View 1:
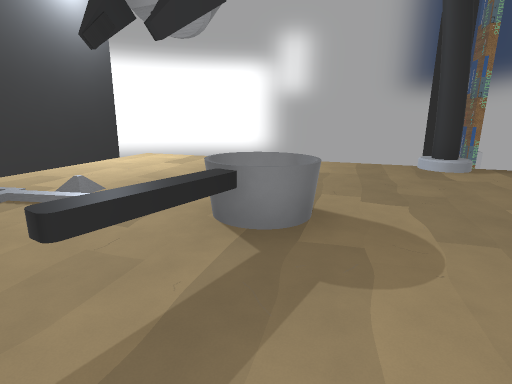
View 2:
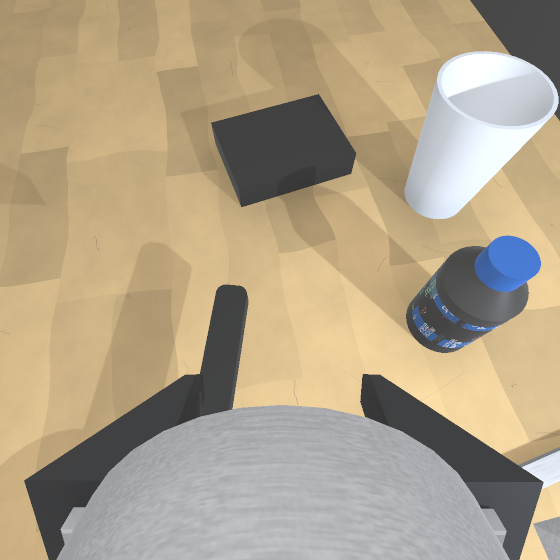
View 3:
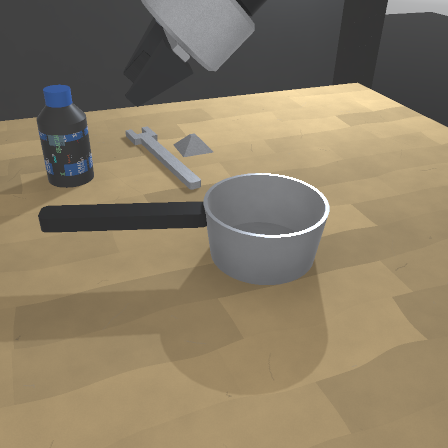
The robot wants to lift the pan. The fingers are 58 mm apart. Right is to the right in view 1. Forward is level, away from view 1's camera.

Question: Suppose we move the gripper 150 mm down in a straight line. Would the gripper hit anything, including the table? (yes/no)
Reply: yes
